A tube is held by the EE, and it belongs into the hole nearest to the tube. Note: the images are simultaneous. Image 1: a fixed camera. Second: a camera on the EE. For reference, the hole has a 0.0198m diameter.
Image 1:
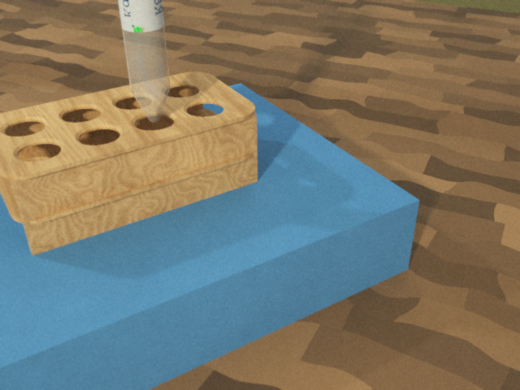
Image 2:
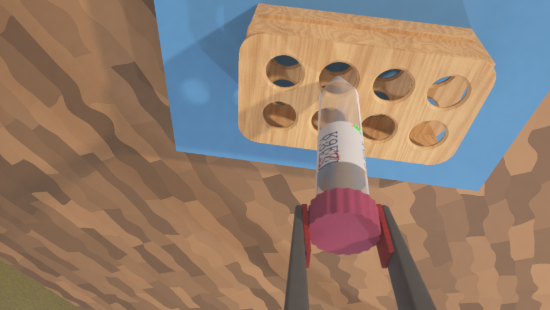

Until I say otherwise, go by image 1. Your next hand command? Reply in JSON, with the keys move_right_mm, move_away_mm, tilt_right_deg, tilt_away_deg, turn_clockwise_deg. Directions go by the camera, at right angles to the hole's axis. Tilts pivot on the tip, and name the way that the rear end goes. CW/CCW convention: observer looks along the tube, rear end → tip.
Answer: {"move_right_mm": 0.0, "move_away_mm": 0.0, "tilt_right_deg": 0, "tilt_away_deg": 0, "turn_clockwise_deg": 0}
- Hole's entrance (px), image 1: (154, 120)
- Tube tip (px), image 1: (154, 120)
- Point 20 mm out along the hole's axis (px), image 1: (149, 83)
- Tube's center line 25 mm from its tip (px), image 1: (148, 73)
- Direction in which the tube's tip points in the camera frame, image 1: [0.01, 0.84, 0.55]
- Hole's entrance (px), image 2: (337, 80)
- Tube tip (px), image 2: (337, 80)
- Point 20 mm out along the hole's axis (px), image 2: (338, 101)
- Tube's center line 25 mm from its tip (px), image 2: (338, 107)
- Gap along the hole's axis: 0 mm
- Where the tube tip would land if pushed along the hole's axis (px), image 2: (337, 80)
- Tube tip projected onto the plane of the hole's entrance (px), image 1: (154, 120)
